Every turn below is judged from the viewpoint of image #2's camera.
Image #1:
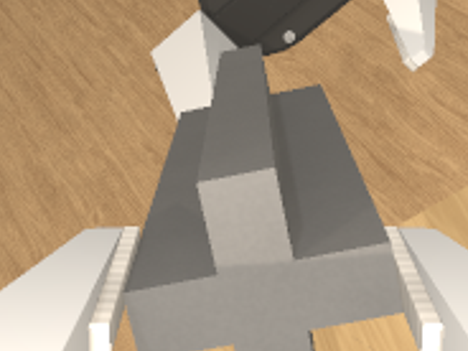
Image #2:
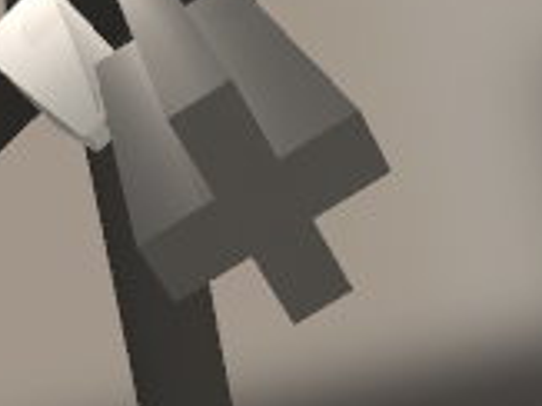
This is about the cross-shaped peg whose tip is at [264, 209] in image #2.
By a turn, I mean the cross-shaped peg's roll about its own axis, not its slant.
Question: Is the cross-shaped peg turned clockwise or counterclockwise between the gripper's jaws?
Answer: clockwise
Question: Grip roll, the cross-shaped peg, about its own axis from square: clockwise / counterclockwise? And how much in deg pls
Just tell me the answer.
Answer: clockwise, 12°
